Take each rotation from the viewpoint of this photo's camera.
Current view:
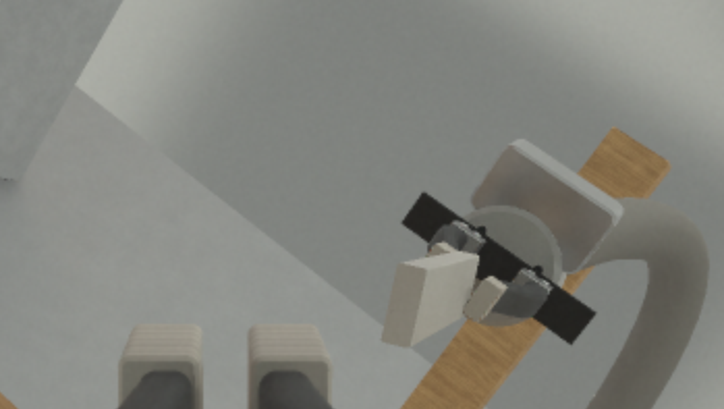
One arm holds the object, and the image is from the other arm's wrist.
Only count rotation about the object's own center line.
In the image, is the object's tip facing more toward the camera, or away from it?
toward

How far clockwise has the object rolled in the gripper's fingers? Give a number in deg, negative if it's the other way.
-23
